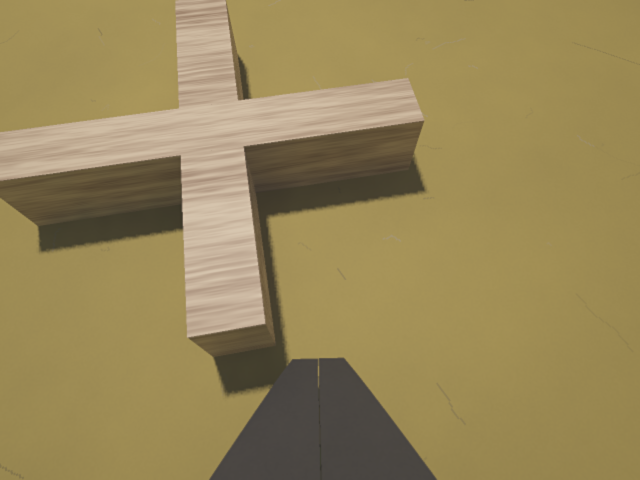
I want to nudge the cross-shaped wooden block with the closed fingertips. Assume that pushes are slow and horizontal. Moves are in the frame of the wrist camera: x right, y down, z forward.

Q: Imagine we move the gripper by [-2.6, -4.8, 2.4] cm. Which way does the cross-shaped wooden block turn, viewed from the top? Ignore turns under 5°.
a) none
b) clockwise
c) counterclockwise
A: b
